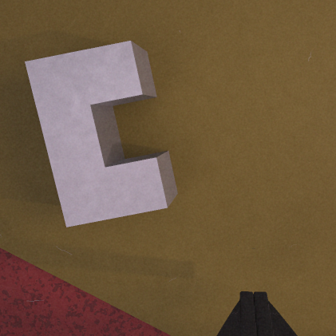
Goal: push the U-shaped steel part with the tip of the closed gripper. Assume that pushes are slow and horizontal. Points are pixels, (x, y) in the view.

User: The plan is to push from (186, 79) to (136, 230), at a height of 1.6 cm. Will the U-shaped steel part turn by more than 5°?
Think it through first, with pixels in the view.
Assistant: In the view, it goes mostly down.
The center of mass is at (103, 135).
The push's line passes right of the center of mass.
Pushing down, right of the center of mass, turns it clockwise.
Answer: Yes
